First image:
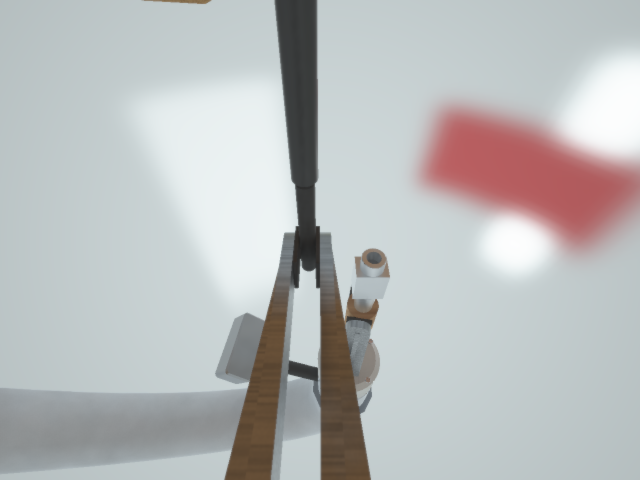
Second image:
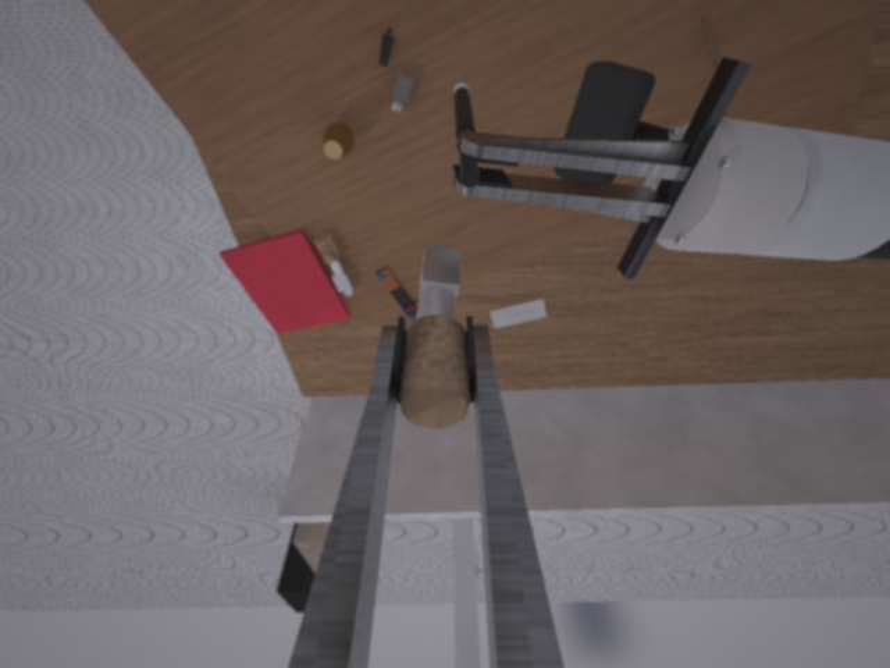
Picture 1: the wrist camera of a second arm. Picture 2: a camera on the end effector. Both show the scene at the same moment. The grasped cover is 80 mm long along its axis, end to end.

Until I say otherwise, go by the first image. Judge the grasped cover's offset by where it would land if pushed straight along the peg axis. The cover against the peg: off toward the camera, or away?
away
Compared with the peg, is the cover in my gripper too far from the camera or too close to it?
It's too far from the camera.
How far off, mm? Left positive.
-32 mm
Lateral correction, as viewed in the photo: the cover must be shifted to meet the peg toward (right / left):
Left
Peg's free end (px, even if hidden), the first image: x=309, y=266
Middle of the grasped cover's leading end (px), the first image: x=374, y=257
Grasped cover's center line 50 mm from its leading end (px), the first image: x=363, y=303
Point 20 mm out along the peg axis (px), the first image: x=310, y=287
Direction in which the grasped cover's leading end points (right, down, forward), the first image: [0.00, -0.63, -0.78]
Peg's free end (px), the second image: x=470, y=180
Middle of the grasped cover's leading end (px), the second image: x=439, y=256
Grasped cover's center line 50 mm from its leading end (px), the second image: x=436, y=336
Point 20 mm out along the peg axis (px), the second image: x=472, y=203
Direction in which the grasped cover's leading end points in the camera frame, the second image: [0.01, -0.67, 0.75]
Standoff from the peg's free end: 2 mm
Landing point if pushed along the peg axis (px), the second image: x=439, y=253
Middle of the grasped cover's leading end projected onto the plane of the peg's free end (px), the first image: x=374, y=255
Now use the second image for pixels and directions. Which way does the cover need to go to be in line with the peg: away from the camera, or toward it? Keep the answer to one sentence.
It needs to go toward the camera.
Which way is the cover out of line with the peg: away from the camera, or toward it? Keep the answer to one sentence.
It is out of line away from the camera.
